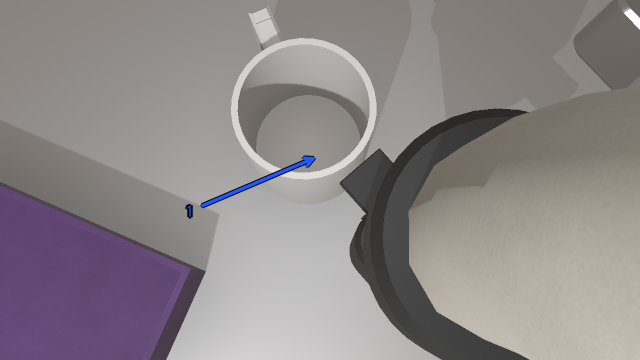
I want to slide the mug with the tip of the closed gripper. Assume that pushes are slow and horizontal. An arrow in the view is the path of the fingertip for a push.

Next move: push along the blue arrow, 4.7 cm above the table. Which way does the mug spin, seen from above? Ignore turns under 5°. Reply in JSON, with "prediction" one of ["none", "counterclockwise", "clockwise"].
{"prediction": "counterclockwise"}
